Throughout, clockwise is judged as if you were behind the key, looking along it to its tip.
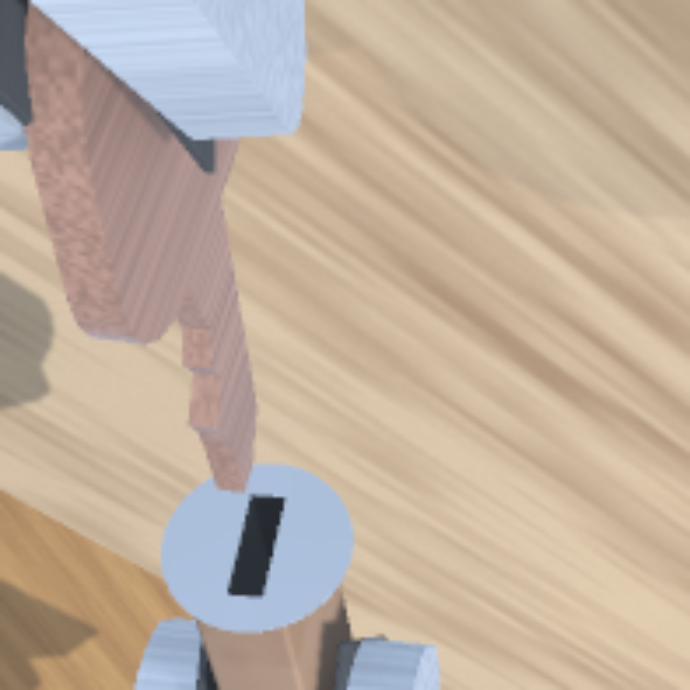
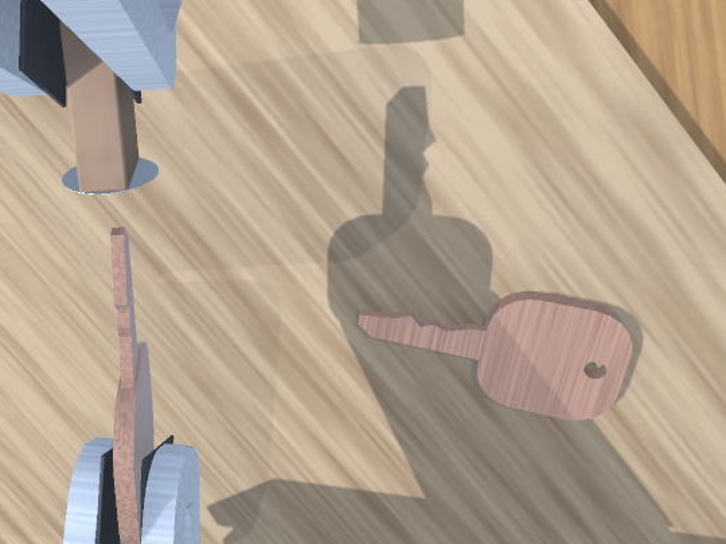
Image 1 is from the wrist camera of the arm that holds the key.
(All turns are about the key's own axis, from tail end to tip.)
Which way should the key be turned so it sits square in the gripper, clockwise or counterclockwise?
counterclockwise
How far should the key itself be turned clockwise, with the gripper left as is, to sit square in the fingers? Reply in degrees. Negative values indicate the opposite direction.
-11
